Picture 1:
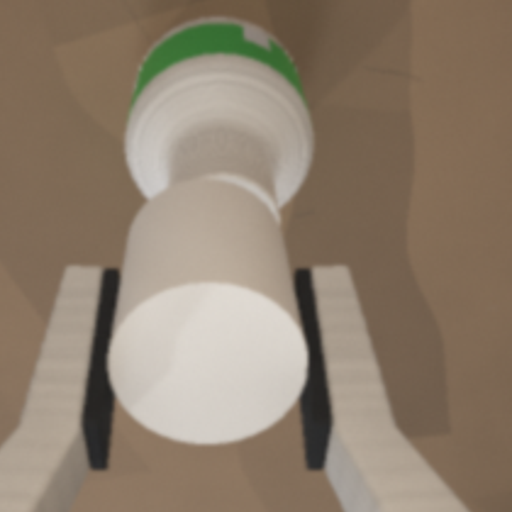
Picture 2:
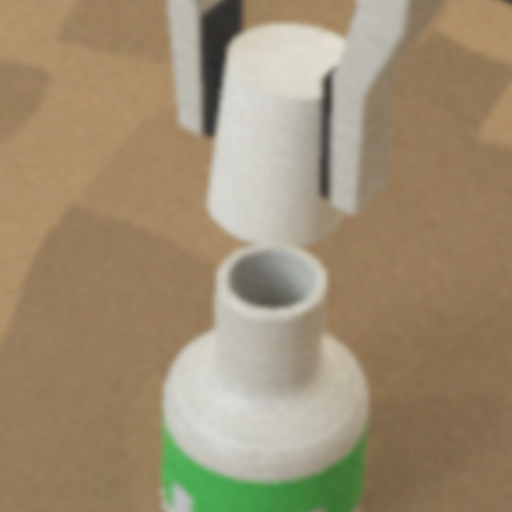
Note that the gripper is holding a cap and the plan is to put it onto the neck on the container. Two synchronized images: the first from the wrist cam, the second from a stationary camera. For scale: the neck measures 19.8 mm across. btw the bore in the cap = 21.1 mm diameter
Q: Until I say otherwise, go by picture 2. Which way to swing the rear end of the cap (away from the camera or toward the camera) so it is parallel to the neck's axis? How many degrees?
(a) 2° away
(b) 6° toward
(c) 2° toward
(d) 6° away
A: b
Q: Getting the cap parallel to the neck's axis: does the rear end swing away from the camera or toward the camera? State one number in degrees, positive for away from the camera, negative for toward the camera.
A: -6
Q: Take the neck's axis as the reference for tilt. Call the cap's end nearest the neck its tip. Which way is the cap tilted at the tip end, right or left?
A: Left
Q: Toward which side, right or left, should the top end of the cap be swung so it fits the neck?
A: left
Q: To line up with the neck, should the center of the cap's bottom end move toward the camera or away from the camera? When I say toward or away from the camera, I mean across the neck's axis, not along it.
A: toward
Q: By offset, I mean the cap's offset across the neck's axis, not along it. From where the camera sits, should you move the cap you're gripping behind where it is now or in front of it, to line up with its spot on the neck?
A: In front
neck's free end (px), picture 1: x=222, y=226
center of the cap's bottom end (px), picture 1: x=205, y=250
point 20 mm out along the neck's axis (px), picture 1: x=225, y=299
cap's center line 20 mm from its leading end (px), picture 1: x=207, y=319
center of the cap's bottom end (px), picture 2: x=274, y=208
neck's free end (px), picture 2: x=272, y=278
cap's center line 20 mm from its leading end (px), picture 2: x=289, y=115
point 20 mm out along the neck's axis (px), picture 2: x=276, y=193
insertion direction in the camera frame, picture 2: [-0.07, 0.85, 0.52]
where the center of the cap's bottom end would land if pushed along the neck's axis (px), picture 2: x=272, y=260
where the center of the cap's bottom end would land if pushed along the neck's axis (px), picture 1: x=205, y=207
